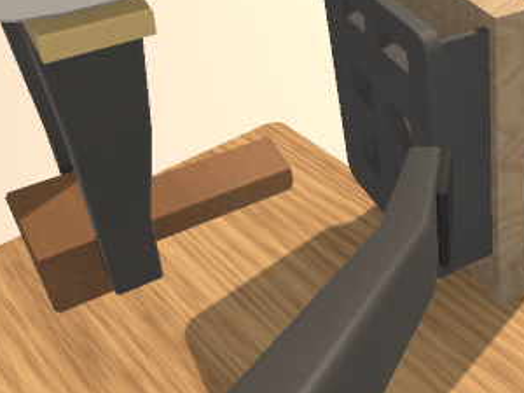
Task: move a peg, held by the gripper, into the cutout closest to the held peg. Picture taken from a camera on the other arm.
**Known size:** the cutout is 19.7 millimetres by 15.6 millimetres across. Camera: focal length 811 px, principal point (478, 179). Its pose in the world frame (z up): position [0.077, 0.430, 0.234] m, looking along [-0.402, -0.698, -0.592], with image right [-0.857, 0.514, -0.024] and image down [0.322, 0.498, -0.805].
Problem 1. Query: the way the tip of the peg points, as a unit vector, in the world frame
[-1.00, -0.10, -0.02]
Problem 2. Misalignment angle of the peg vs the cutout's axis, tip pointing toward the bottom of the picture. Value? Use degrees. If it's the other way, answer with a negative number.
-2
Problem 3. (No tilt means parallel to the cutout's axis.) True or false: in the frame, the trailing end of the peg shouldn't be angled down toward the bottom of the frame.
True
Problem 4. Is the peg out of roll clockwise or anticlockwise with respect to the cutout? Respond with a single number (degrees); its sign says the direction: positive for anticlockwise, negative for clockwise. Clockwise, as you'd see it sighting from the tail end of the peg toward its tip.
-17
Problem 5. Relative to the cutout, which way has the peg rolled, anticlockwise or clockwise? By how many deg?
clockwise, 17°
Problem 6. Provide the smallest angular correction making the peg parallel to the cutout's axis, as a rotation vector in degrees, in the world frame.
[0, 1, -6]
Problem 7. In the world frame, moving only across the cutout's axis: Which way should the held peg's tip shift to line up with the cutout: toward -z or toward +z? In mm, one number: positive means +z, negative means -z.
0.0
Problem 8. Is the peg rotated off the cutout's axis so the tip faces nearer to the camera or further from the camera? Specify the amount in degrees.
further, 5°
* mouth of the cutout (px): (399, 123)
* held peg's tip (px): (280, 162)
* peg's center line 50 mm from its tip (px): (129, 218)
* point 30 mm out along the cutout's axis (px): (320, 149)
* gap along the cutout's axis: 44.2 mm
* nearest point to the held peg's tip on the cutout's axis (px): (280, 162)
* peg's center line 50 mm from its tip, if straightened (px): (126, 212)
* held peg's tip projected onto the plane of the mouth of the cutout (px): (399, 123)
